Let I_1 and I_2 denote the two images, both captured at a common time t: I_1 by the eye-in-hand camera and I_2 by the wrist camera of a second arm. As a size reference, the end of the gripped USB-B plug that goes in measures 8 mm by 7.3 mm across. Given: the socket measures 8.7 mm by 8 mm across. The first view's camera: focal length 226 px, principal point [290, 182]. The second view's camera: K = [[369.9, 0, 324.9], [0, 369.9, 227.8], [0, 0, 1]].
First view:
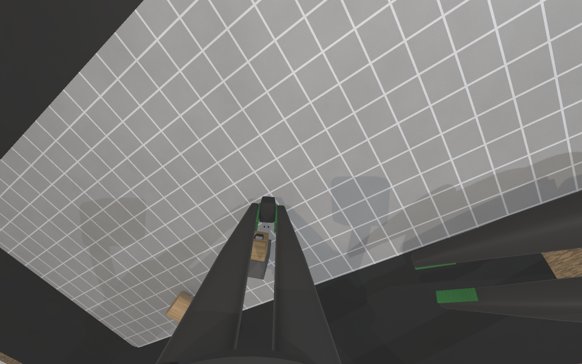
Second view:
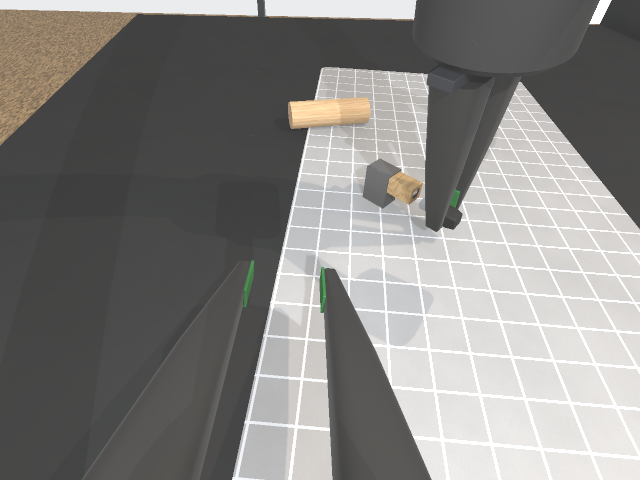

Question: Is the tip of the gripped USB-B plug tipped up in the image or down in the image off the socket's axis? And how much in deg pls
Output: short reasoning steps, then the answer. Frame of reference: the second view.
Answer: Tip at [421, 202]
30 mm back along its center line: [456, 221]
If it were straight, that would be at [456, 221]
The difference has a component of 0.7 px up in the image
At about 1.38 px/mm, that's 0.7 / 1.38 = 0.5 mm
Its rear end leans asin(0.5 / 30) = 1° that way, so its tip points down in the image
Answer: 1 degree down
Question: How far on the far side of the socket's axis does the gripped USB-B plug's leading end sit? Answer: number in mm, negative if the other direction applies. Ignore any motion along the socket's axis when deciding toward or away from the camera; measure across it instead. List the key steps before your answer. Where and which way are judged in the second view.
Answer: The second view: tip at [421, 202], socket at [415, 193]
The first view: tip at [266, 229], socket at [259, 236]
Let g be the gap along the axis, d the offset away from the second view's camera, and s the offset downward in the second view
s ≈ 3.9 mm
In the second view it looks 7.3 mm out along the axis: 0.94 g + 0.34 d = 7.3
In the first view it looks 5.8 mm across the axis (right is positive): -0.65 d + 0.76 s = 5.8
Solving: g = 9.3 mm, d = -4.4 mm
Answer: -4.4
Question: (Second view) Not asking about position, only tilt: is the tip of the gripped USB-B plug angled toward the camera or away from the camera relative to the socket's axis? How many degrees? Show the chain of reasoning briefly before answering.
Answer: If it were straight, the gripped USB-B plug would be seen about 72° from end-on
It's seen about 72° from end-on
Its rear end leans 72 - 72 = 0°
Answer: 0 degrees
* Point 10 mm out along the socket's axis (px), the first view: [259, 227]
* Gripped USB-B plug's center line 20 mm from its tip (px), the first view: [267, 210]
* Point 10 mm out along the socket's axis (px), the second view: [426, 199]
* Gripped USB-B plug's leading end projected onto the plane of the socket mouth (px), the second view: [411, 197]
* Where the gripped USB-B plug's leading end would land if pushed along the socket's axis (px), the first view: [265, 237]
